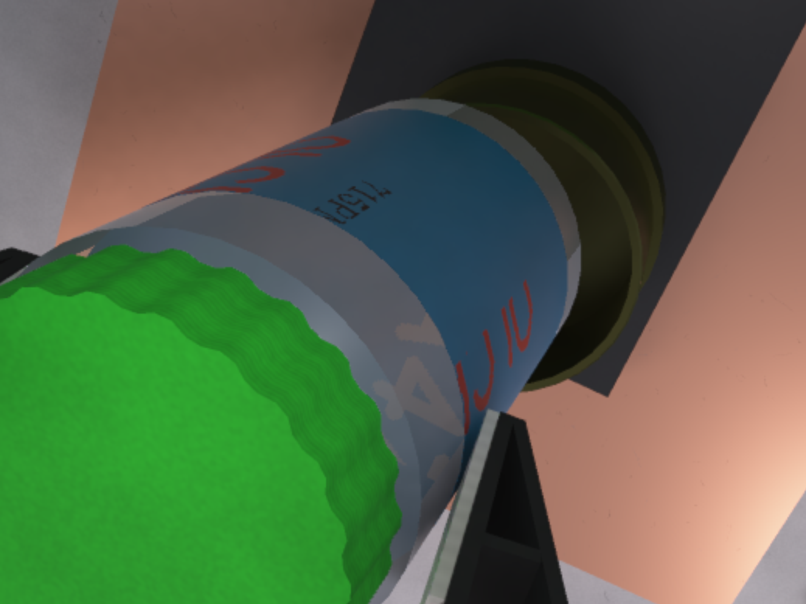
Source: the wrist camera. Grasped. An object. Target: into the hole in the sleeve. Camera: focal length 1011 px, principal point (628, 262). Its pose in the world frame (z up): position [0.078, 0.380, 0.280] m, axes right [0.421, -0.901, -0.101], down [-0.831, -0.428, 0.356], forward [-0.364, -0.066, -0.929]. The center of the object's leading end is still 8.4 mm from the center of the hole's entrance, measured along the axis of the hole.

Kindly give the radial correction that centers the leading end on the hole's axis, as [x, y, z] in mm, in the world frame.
[-2.3, -8.1, 0.0]
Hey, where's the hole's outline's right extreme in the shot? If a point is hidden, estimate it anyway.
(631, 262)
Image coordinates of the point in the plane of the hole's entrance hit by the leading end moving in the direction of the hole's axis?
(452, 228)
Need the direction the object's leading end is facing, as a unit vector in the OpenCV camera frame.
[0.18, -0.32, 0.93]
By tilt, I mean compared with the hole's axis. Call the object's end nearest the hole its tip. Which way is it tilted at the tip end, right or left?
right
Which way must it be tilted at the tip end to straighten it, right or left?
left
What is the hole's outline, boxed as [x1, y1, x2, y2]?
[347, 114, 631, 385]
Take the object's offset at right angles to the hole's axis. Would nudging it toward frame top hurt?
Yes
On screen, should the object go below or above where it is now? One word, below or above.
below
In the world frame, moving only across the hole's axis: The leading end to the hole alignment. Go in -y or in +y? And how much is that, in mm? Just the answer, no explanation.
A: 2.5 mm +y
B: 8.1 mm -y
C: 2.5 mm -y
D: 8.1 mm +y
B
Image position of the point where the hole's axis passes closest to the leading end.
(477, 273)
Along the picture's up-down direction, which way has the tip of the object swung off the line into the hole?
Downward
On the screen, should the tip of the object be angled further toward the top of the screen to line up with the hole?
Yes
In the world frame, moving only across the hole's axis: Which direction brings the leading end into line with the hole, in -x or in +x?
-x
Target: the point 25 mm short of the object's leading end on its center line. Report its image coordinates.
(382, 293)
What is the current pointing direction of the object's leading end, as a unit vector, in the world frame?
[0.01, -0.09, -1.00]
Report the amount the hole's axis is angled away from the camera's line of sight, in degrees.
25
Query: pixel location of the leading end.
(440, 243)
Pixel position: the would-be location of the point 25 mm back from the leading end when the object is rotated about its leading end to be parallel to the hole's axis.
(395, 298)
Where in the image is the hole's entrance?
(488, 257)
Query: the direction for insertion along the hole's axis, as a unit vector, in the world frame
[0.00, 0.00, -1.00]
